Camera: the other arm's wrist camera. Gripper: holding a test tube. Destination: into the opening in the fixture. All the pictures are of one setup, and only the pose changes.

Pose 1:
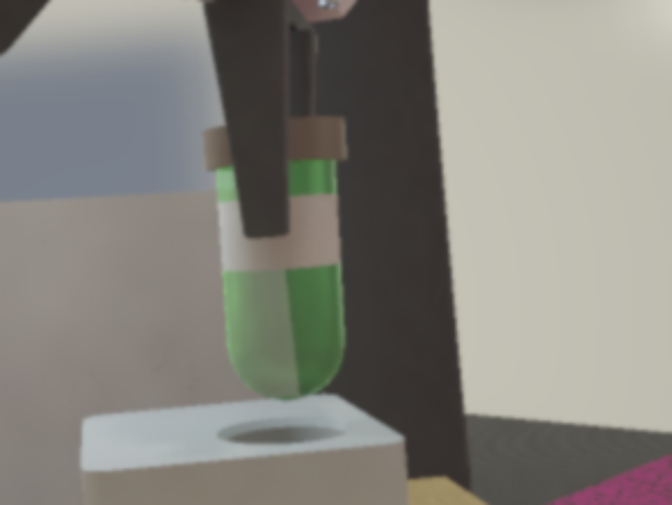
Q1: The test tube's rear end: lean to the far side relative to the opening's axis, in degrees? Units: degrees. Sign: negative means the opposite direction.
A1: -1

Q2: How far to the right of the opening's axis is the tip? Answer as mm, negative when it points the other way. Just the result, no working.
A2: 1.5
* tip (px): [288, 398]
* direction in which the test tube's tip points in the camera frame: [0.07, 0.99, 0.09]

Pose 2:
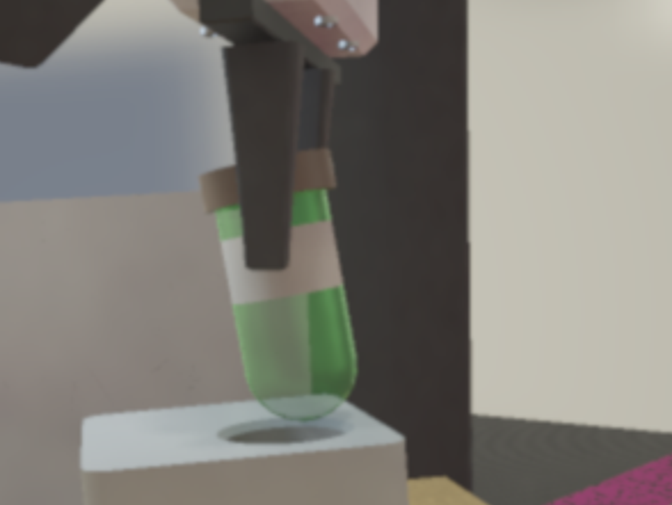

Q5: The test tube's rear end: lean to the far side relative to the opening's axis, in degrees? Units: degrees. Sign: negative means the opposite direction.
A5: 1

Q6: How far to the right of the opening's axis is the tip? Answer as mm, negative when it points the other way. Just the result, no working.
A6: 6.2
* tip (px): [309, 418]
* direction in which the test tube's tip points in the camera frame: [0.19, 0.98, 0.03]
